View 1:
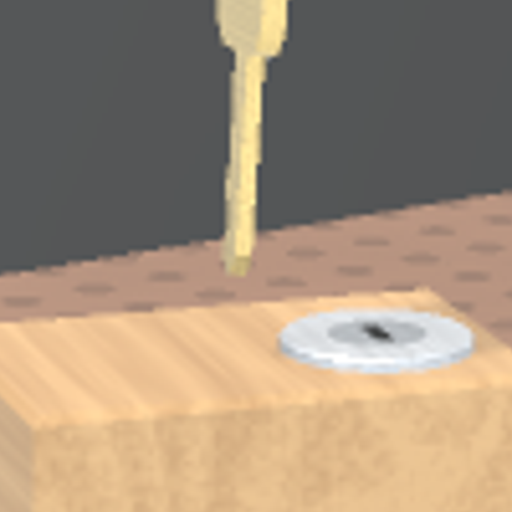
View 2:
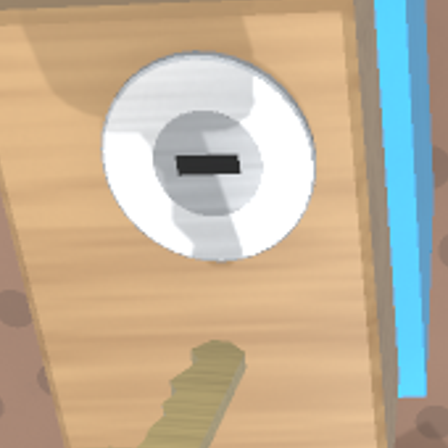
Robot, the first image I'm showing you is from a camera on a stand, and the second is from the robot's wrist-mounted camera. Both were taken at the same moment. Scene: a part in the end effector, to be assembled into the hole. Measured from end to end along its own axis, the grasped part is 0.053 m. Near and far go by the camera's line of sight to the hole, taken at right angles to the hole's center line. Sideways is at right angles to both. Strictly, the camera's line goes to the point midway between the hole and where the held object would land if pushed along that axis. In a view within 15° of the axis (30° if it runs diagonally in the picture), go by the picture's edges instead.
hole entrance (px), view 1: (377, 333)
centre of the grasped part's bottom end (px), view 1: (235, 273)
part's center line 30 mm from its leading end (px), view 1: (248, 46)
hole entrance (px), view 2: (208, 164)
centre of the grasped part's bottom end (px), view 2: (221, 348)
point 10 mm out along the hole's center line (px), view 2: (195, 198)
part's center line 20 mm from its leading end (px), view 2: (182, 423)
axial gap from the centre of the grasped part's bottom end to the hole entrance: 9.8 mm
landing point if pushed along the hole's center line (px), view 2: (231, 310)
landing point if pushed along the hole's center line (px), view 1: (235, 345)
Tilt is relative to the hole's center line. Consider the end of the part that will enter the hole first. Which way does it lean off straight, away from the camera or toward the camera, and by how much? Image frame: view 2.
Away from the camera, 3.3°
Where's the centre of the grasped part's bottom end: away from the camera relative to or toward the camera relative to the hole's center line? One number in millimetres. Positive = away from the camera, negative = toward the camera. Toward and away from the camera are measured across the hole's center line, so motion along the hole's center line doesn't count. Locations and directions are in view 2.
18.0
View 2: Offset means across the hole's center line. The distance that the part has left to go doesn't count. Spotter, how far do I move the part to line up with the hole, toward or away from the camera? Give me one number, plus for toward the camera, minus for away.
+18.0 mm
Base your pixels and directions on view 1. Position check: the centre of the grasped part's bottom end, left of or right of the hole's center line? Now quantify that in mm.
left, 18.7 mm
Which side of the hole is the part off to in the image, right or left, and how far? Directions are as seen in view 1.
Left, 18.7 mm
